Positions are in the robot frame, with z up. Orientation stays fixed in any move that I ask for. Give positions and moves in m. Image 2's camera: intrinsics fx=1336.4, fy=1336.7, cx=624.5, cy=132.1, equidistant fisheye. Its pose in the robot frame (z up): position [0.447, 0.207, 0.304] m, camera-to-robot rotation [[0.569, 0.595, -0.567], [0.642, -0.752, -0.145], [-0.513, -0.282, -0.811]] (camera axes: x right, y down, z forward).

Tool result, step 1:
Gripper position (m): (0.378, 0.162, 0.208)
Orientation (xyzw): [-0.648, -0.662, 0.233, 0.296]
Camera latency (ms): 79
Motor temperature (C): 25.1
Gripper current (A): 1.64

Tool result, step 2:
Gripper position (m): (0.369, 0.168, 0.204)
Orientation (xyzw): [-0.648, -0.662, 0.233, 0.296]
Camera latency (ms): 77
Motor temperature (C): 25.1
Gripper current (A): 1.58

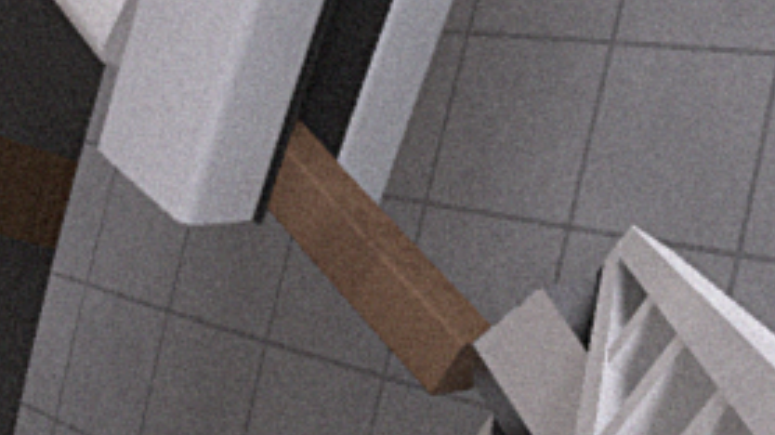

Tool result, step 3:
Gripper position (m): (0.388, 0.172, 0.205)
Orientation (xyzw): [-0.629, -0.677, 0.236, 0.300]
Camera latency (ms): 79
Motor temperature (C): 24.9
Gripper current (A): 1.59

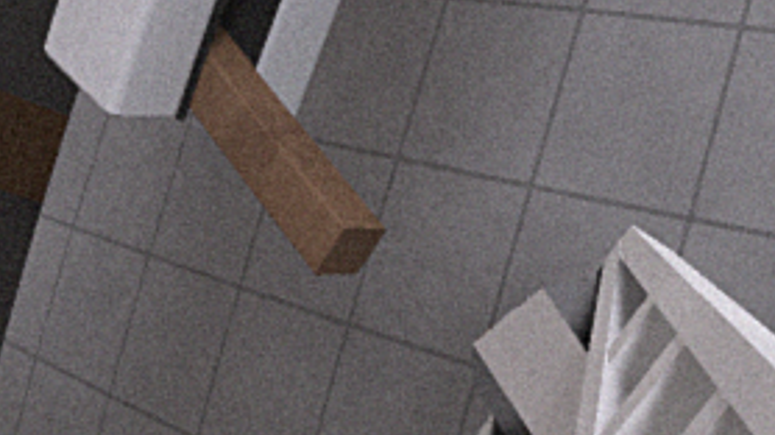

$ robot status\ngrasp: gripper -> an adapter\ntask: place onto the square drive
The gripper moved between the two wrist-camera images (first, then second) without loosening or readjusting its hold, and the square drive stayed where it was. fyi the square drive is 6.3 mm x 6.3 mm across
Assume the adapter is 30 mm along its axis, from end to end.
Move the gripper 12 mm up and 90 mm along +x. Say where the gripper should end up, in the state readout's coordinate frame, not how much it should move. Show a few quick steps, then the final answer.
Now at (0.388, 0.172, 0.205)
Move by (0.090, 0.000, 0.012)
x: 0.388 + 0.090 = 0.478
y: 0.172 + 0.000 = 0.172
z: 0.205 + 0.012 = 0.217
=> (0.478, 0.172, 0.217)
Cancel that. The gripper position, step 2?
(0.369, 0.168, 0.204)
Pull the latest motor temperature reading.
24.9 C
